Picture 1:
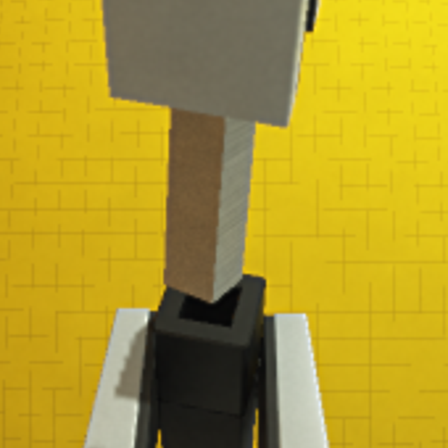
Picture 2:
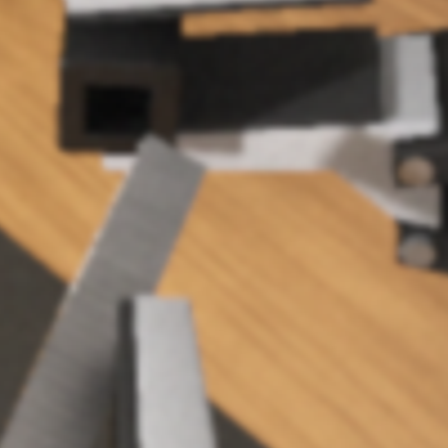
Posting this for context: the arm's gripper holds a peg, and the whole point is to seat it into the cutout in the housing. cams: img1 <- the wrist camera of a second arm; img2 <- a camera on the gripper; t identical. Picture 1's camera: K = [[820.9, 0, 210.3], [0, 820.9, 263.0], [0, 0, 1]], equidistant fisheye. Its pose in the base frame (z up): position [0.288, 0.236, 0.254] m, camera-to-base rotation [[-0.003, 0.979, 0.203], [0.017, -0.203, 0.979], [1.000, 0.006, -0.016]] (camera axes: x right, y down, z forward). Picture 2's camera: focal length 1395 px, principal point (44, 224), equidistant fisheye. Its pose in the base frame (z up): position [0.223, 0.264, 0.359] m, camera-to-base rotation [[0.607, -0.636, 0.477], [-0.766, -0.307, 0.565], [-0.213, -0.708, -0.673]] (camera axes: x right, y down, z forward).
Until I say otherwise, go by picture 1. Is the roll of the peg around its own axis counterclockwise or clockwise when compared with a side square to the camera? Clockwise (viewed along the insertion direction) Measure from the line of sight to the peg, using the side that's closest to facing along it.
clockwise
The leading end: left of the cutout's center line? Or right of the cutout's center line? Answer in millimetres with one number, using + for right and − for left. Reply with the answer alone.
-1.0
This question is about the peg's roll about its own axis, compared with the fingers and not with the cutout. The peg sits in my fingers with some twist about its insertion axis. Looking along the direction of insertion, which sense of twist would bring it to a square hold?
Counterclockwise
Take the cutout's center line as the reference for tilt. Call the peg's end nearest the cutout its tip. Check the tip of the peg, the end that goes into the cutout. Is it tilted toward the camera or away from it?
Toward the camera
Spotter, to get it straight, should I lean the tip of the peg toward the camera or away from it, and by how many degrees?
Away from the camera, 15°
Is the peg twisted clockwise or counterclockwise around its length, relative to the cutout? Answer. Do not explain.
clockwise
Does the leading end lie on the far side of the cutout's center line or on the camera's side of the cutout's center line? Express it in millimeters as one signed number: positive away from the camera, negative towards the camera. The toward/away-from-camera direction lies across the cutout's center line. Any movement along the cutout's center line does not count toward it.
-5.9
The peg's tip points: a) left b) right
a
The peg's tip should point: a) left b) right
b
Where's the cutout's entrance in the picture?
(209, 302)
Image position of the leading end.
(203, 281)
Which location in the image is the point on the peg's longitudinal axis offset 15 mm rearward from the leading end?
(209, 183)
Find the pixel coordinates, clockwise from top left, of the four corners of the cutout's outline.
(190, 278), (241, 287), (230, 326), (177, 316)
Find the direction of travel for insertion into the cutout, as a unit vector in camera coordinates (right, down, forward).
[0.00, 0.70, 0.71]
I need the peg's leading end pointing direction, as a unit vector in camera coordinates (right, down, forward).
[-0.06, 0.86, 0.51]
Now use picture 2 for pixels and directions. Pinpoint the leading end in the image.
(165, 171)
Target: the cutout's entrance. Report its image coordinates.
(117, 112)
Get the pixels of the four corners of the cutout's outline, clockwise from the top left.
(85, 84), (152, 88), (149, 139), (84, 135)
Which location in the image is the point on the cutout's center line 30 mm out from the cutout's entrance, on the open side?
(106, 289)
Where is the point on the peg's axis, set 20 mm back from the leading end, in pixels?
(113, 289)
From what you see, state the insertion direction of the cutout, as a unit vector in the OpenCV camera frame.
[0.08, -0.69, 0.72]
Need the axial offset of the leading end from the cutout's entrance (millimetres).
11.0 mm
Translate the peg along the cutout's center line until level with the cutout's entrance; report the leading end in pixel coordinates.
(166, 112)
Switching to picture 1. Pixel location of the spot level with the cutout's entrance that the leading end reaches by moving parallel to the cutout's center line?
(203, 331)
